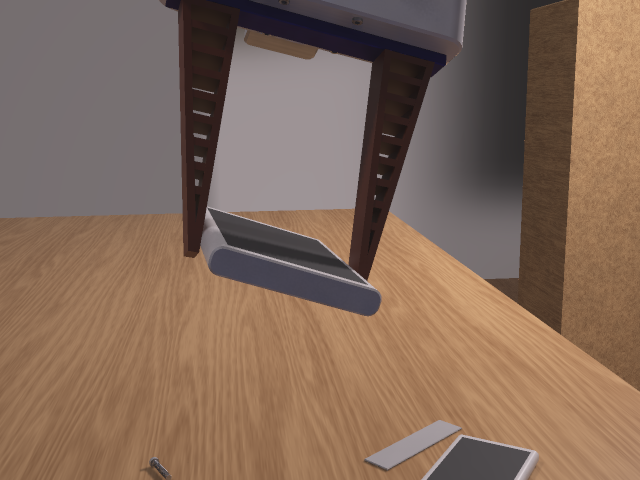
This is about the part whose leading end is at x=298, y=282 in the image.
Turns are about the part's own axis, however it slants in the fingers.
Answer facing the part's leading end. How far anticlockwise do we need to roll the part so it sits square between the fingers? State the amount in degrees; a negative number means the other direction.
5

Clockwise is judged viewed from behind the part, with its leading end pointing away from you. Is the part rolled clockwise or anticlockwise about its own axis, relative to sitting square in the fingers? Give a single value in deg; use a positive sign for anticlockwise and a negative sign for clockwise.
5
